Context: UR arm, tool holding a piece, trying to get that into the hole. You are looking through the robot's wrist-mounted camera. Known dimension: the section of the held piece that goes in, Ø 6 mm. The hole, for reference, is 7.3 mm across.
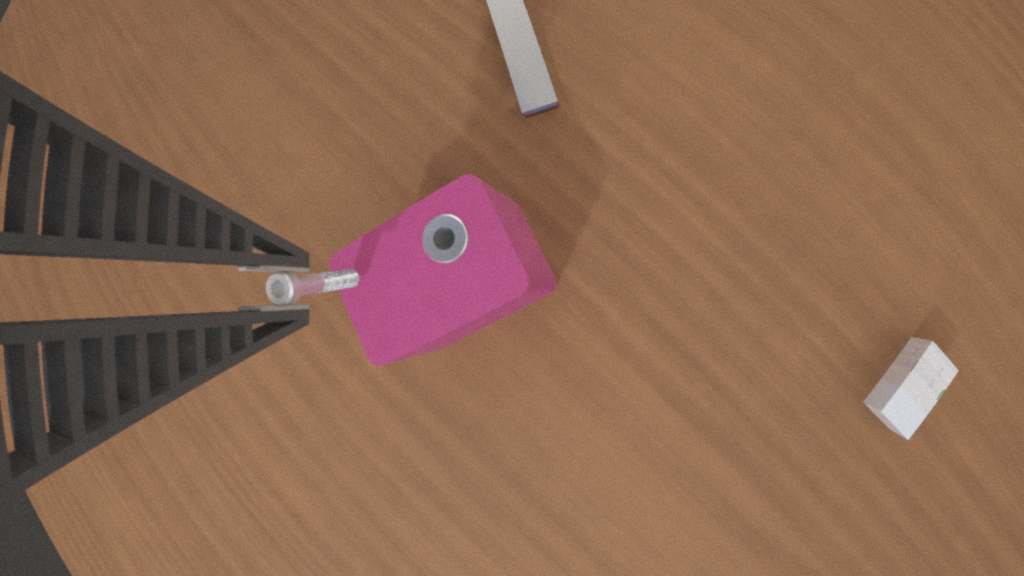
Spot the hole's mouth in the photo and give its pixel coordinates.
(443, 238)
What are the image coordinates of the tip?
(351, 278)
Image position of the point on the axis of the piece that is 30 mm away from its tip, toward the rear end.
(298, 286)
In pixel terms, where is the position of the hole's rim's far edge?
(433, 237)
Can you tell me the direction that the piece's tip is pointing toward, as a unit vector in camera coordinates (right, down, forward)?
[0.24, -0.09, 0.97]
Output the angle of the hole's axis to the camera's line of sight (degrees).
22 deg
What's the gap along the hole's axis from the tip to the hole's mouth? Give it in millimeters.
2.9 mm
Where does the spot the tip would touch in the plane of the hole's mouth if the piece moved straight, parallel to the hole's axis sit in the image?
(355, 278)
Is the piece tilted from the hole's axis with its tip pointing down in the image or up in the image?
up
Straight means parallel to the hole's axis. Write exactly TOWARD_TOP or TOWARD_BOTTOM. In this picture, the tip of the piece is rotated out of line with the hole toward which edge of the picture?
TOWARD_TOP
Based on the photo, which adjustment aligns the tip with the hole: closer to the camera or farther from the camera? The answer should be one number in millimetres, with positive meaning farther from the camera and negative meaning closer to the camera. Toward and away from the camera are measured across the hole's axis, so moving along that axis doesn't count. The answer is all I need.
-29.7
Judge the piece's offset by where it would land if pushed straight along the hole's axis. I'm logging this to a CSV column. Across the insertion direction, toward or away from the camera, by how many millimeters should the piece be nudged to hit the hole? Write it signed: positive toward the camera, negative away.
29.7
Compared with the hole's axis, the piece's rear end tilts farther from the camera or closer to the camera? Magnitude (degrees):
closer, 2 deg
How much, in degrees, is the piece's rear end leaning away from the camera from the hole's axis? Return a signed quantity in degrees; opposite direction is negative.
-2
